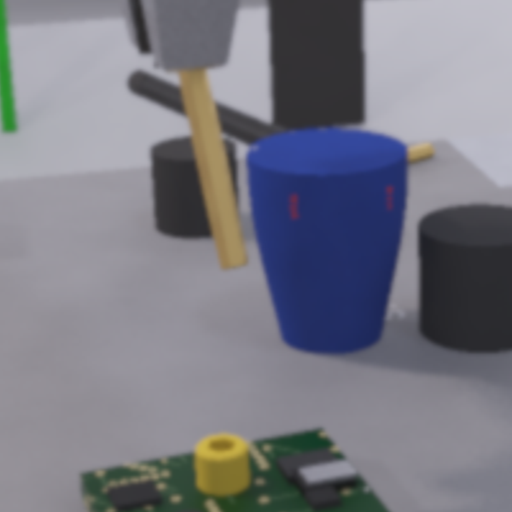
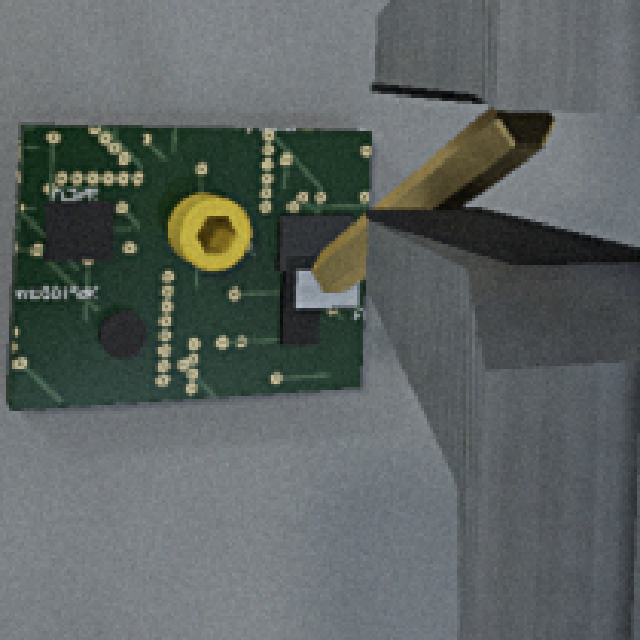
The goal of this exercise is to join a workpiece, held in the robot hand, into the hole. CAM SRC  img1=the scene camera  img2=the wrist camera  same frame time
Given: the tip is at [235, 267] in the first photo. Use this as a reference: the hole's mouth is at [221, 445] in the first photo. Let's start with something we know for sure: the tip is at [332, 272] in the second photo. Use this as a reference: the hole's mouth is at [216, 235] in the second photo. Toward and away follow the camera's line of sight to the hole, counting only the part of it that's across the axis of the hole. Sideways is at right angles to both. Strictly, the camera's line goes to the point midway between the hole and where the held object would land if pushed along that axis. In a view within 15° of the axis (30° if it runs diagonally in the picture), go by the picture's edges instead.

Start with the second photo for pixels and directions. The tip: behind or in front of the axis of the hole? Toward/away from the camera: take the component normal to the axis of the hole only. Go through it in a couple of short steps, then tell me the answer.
The second photo: tip at [332, 272], hole at [216, 235]
The first photo: tip at [235, 267], hole at [221, 445]
Let g be the gap along the axis, d the offset away from the second photo's camera, and s the offset downward in the second photo
s ≈ -1.4 mm
In the second photo it looks 11.2 mm out along the axis: 0.29 g + 0.96 d + 0.01 s = 11.2
In the first photo it looks 25.3 mm out along the axis: 0.89 g - 0.07 d - 0.46 s = 25.3
Solving: g = 28.0 mm, d = 3.2 mm
=> behind
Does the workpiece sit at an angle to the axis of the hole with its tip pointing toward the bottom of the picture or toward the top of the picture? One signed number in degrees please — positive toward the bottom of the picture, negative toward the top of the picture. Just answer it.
+16
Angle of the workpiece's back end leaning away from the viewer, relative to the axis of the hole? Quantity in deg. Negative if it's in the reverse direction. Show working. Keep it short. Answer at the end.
Tip at [332, 272]
30 mm back along its center line: [435, 191]
If it were straight, that would be at [467, 331]
The difference has a component of 75.3 px toward the viewer
At about 12.03 px/mm, that's 75.3 / 12.03 = 6.3 mm
Its back end leans asin(6.3 / 30) = 12° that way, so its tip points away from the viewer
=> -12
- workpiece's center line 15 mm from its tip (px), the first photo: [213, 166]
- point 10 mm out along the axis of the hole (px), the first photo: [218, 384]
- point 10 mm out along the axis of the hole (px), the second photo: [242, 247]
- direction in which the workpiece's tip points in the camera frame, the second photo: [-0.36, 0.36, 0.86]
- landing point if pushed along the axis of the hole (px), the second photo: [247, 235]
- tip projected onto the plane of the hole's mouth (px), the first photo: [243, 441]
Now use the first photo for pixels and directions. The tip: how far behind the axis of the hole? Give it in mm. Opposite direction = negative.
+0.9
